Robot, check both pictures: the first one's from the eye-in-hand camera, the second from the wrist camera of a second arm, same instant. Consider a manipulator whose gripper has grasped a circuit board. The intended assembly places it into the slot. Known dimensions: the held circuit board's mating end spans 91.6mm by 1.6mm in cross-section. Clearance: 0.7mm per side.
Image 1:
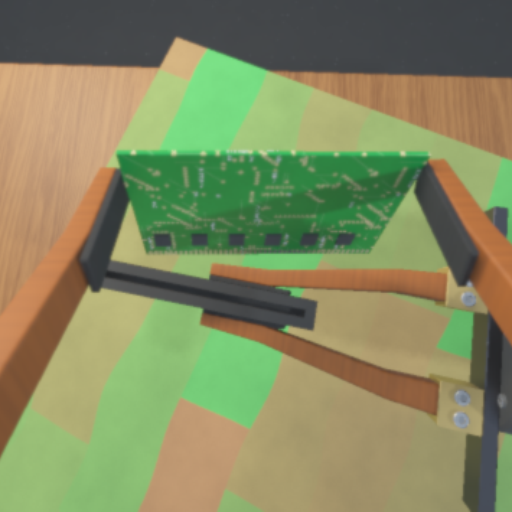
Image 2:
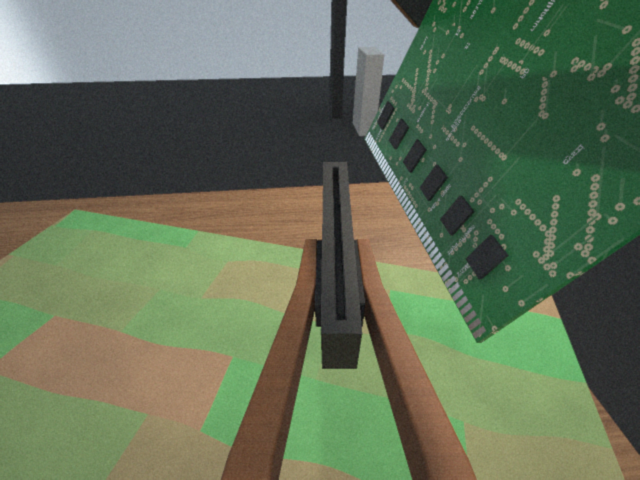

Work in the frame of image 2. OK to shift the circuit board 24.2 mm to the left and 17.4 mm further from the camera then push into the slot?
Not yet. Swing the circuit board's rear end 21° to the left and 5° nearer to the camera, pivoting on its leading end. Turn it 12° clockwise, as seen from its rear end. Then make that move, and slide it straight in.

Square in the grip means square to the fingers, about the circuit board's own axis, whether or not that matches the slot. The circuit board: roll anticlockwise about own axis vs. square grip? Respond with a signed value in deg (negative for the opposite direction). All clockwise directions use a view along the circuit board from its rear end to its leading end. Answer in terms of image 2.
1

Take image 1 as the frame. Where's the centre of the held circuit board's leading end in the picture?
(259, 252)

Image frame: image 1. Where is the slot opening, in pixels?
(203, 293)

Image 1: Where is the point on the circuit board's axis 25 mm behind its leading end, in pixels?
(264, 223)

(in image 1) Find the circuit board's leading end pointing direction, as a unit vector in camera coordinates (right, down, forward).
[-0.04, 0.59, 0.81]

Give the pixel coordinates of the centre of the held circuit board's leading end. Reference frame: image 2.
(405, 210)

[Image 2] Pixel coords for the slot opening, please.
(337, 224)

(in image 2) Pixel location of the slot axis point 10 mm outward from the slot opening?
(337, 205)

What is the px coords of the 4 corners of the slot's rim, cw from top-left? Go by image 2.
(332, 167), (337, 167), (345, 316), (336, 316)

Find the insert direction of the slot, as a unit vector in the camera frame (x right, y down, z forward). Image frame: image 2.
[0.02, 0.71, 0.70]

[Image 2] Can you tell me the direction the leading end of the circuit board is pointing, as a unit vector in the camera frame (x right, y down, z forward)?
[-0.35, 0.68, 0.64]

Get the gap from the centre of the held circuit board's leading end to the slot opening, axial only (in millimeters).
24.5

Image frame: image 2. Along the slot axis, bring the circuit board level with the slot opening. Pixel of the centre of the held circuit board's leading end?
(394, 260)

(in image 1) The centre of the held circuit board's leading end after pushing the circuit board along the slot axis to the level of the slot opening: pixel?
(257, 256)
